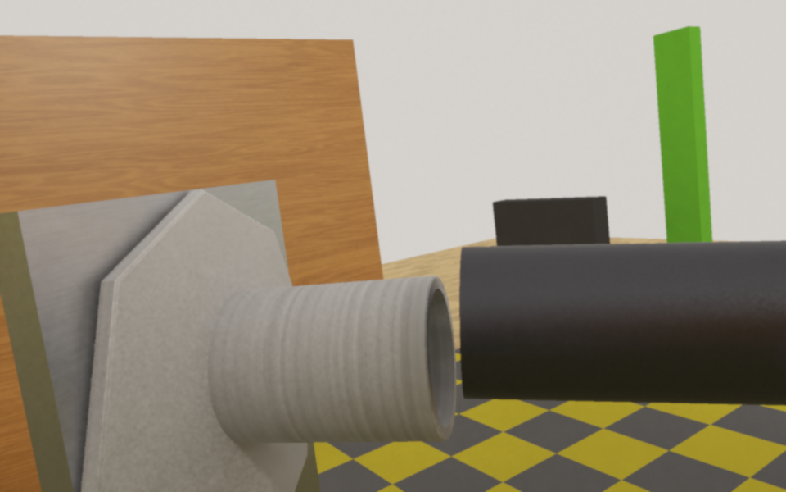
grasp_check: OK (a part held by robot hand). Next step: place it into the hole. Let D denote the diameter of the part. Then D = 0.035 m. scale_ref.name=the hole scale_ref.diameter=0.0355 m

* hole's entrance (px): (443, 356)
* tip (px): (463, 321)
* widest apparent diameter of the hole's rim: 139 px
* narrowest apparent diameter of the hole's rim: 24 px
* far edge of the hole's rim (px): (453, 354)
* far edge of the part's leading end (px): (467, 323)
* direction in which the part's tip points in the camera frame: [-0.99, 0.02, 0.17]
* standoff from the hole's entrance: 8.3 mm
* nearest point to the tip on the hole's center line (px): (475, 354)
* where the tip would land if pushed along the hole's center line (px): (428, 323)
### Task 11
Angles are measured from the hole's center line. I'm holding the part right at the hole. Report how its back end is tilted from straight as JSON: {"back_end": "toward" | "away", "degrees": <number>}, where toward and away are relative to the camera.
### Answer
{"back_end": "away", "degrees": 5}
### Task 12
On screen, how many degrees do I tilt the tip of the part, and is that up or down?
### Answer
3°, down
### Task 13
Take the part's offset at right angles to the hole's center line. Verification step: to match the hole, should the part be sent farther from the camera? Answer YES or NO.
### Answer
YES
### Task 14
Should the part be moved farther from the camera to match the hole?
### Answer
Yes
